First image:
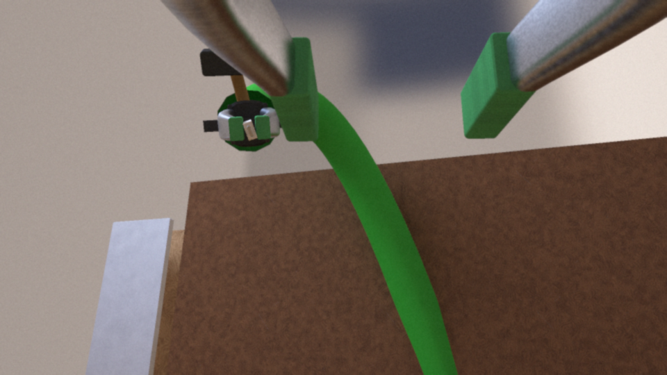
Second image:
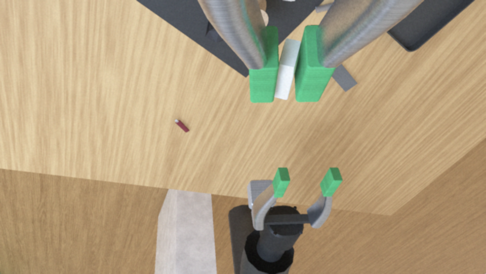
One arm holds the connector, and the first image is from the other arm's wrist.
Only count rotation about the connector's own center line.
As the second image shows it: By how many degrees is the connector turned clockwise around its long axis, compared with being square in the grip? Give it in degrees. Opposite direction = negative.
16

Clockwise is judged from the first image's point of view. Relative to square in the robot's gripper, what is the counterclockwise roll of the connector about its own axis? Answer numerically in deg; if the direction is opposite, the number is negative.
16

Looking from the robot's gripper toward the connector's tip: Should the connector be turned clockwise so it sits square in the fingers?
no

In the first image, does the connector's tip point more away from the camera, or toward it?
toward
